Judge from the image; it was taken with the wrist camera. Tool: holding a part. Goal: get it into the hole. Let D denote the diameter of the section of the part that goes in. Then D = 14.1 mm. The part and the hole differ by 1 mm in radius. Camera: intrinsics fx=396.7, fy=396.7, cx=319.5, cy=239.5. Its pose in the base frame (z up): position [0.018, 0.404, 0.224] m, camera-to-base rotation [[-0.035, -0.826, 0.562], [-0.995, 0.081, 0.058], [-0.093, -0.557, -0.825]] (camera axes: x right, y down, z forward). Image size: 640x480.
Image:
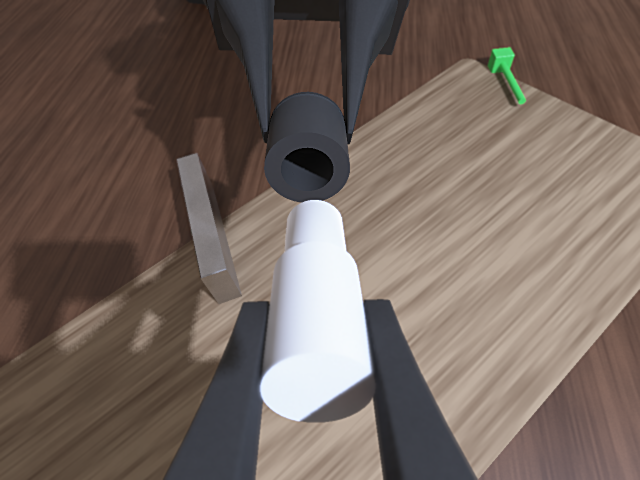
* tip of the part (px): [314, 222]
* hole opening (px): [307, 170]
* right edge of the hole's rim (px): [333, 170]
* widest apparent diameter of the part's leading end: 52 px
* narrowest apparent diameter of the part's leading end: 44 px
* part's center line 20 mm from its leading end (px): [315, 273]
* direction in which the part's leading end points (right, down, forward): [-0.02, -0.57, 0.82]
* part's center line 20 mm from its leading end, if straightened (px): [315, 286]
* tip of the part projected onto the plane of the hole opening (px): [313, 163]

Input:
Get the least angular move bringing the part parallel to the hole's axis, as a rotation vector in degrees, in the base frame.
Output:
[0, -11, -1]

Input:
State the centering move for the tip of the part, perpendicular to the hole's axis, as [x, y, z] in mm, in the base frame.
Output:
[-0.4, 2.2, -2.2]

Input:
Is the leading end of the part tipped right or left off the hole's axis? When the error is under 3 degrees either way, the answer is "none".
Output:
none

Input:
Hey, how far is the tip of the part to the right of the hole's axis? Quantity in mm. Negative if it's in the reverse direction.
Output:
2

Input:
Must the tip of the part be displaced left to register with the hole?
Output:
yes

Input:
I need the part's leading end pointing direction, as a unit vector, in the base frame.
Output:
[0.93, 0.02, -0.36]

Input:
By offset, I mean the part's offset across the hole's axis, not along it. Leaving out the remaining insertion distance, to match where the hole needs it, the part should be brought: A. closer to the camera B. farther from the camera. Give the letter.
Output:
B

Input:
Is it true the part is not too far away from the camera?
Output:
Yes

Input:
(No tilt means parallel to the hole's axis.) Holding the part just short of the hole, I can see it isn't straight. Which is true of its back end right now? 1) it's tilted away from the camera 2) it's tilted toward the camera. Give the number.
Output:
2

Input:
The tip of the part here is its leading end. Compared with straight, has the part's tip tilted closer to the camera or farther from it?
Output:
Farther from the camera.

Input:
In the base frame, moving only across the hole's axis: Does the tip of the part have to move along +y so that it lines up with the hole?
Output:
yes
